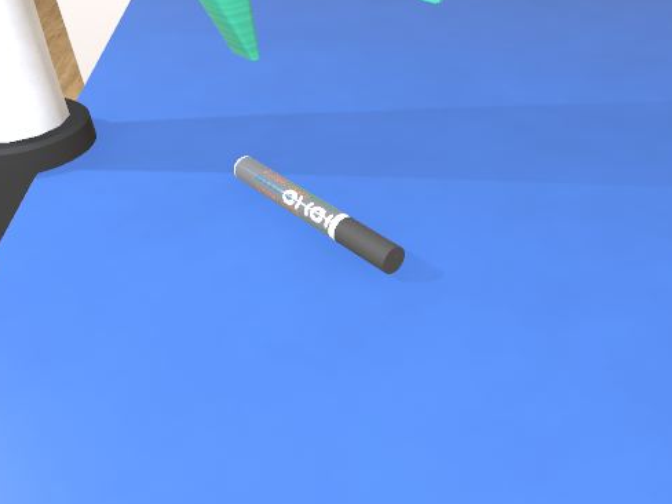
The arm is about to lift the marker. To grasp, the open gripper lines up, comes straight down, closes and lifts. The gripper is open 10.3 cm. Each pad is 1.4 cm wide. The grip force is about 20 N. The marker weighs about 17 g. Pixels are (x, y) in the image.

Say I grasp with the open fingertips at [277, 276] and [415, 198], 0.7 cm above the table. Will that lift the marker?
Yes.
